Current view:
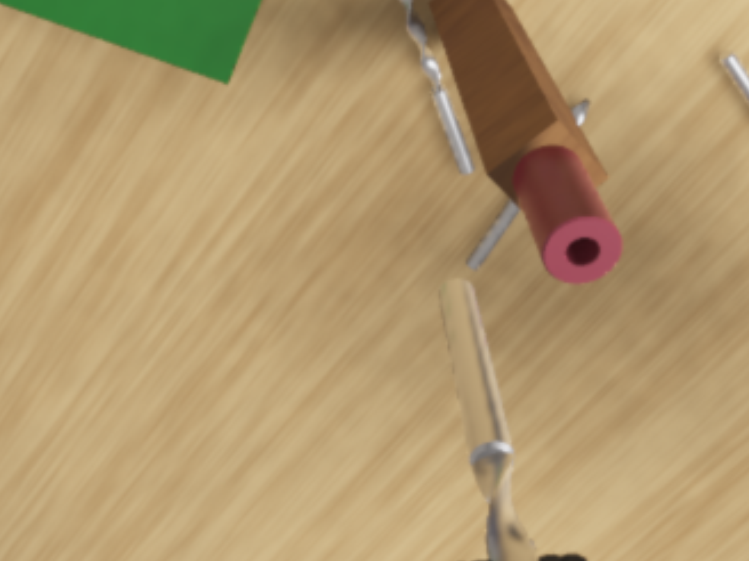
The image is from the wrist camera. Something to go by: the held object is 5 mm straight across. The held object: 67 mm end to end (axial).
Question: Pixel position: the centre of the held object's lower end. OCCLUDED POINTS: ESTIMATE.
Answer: x=455, y=291
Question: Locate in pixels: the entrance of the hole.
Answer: x=582, y=252
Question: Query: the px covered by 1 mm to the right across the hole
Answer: 6.1
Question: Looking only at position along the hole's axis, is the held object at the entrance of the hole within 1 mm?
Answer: no
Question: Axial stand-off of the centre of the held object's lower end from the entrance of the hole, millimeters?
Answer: 23.2 mm
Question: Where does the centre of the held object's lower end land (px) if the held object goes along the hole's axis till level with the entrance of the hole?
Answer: x=435, y=202
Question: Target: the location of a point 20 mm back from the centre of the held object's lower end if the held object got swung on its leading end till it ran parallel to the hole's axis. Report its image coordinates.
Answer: x=479, y=394
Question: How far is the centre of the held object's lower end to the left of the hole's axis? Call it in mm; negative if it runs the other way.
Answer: +19.9
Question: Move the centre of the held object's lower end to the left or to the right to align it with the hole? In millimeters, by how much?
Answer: 19.9 mm right
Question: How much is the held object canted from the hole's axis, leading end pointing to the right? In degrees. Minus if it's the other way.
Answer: 0
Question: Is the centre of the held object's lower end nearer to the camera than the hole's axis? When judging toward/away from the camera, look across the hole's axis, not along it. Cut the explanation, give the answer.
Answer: yes
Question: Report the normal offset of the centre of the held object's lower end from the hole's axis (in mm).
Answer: 27.1
